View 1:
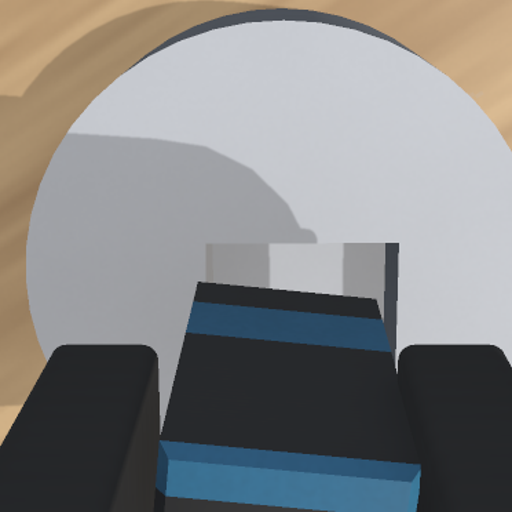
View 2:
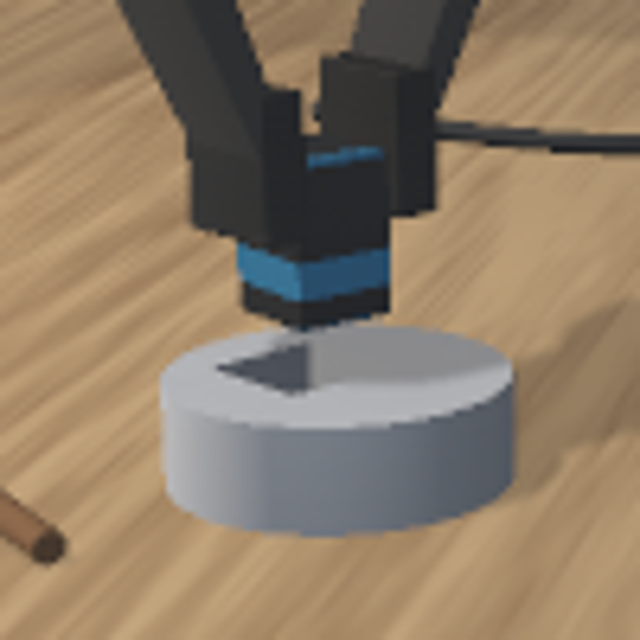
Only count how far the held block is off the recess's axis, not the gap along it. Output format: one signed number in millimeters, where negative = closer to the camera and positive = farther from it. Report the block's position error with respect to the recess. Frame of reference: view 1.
-1

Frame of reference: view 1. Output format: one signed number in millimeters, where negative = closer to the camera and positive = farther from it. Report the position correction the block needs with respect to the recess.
1

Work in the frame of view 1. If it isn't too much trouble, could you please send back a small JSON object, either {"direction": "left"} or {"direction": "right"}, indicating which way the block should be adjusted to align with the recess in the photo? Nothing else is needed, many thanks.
{"direction": "right"}

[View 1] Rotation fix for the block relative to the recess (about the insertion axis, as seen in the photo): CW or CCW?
CCW

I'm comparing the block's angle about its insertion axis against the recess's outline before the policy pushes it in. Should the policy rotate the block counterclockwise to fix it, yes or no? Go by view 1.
Yes.

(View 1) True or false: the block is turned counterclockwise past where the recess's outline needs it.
False

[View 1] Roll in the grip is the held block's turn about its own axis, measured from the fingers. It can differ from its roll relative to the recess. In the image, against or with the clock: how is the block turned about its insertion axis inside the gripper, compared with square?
with the clock

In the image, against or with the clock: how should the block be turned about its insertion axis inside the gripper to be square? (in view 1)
against the clock
